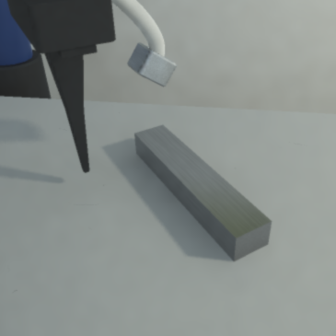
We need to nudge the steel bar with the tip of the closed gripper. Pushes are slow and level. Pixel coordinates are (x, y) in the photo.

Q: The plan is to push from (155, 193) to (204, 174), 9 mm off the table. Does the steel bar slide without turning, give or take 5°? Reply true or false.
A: false
